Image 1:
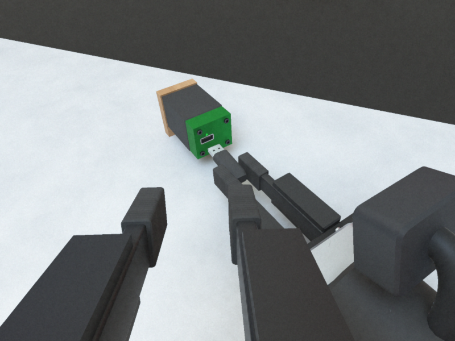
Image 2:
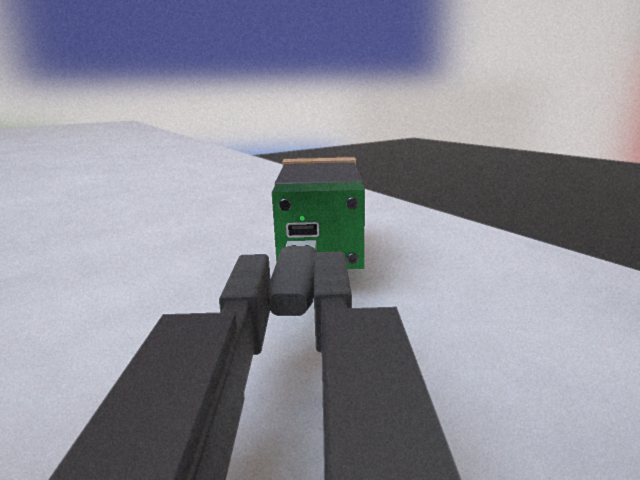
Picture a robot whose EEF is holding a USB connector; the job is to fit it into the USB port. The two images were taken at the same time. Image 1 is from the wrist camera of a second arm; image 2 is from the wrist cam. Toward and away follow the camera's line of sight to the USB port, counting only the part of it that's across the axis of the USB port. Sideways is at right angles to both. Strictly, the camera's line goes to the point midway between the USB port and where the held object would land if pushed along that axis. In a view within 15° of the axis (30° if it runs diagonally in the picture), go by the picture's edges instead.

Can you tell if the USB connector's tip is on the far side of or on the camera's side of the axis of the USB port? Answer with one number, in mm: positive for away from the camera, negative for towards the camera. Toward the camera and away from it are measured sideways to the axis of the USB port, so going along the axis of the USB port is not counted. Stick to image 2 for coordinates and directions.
3.0

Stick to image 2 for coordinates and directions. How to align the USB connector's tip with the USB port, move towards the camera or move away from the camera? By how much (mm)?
3.0 mm towards

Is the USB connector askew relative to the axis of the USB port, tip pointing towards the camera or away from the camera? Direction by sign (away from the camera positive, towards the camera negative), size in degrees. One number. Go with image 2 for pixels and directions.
-1

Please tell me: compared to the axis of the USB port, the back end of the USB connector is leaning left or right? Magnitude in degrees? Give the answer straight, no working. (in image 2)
2° left

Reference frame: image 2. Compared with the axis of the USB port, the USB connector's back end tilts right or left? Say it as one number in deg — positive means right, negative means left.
-2

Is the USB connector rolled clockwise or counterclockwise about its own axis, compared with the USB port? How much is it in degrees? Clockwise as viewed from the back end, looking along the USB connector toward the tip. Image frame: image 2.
0°
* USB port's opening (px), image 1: (207, 139)
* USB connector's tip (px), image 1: (213, 147)
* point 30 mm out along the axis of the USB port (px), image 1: (224, 156)
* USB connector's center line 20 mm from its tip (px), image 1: (224, 160)
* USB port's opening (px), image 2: (302, 229)
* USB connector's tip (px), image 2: (302, 245)
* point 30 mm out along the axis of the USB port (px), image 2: (299, 256)
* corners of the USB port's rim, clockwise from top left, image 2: (287, 224), (317, 223), (317, 235), (288, 235)
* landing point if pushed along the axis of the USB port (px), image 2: (303, 236)
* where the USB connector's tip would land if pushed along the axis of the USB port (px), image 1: (207, 141)
